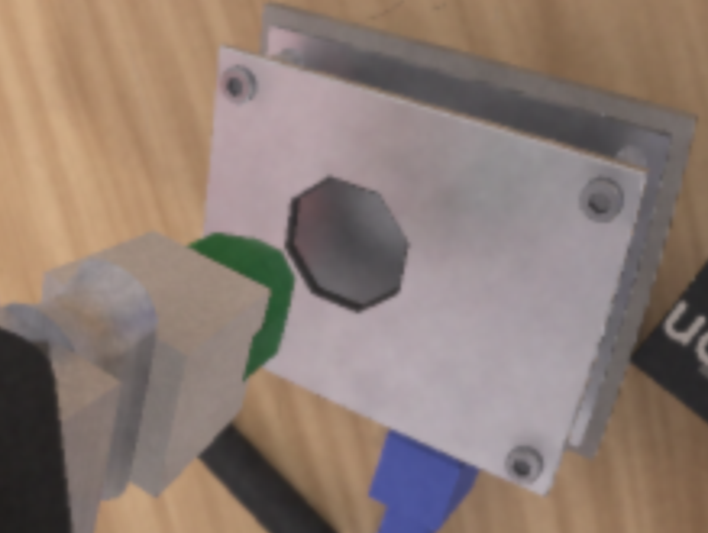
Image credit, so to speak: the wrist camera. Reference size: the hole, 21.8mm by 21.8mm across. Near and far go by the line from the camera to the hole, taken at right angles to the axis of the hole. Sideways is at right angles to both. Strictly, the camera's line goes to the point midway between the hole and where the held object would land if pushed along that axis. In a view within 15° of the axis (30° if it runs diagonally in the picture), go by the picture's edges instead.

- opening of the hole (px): (344, 245)
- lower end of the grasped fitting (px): (262, 274)
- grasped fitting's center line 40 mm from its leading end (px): (86, 397)
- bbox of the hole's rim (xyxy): [289, 182, 403, 306]
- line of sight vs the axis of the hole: 38 deg
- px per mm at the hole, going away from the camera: 4.7
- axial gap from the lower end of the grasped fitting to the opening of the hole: 25.1 mm
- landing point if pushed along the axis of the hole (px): (345, 217)
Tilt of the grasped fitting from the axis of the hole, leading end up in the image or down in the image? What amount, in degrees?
up, 1 deg
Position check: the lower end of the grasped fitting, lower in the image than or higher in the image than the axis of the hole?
higher
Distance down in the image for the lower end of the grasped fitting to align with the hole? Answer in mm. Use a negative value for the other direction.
3.9
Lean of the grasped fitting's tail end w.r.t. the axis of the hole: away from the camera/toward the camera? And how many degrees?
toward, 1 deg
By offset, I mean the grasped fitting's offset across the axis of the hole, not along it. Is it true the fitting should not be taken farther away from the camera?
No
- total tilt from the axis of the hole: 2 deg
